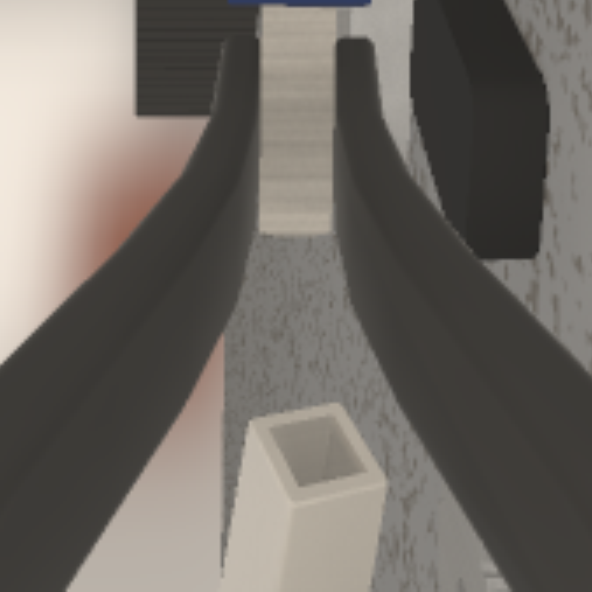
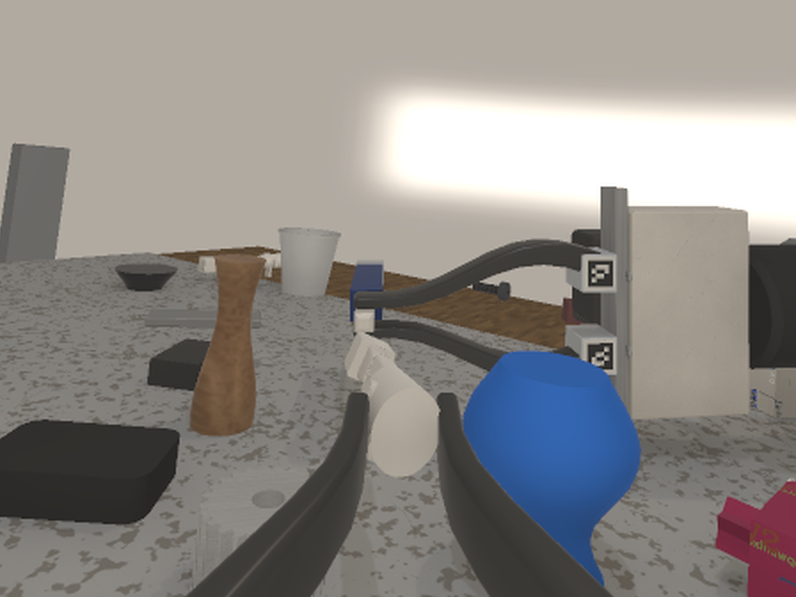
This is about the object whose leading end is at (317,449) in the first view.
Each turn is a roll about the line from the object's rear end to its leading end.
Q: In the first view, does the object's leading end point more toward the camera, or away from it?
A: Toward
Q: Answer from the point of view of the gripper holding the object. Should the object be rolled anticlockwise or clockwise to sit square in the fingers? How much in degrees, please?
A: 24° anticlockwise
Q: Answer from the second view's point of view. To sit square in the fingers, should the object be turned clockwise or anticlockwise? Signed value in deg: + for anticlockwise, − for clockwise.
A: 24
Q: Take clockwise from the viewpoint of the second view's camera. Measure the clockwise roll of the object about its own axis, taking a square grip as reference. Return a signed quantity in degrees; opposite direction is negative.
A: 24
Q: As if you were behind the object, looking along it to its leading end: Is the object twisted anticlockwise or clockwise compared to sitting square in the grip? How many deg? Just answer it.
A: 24° clockwise
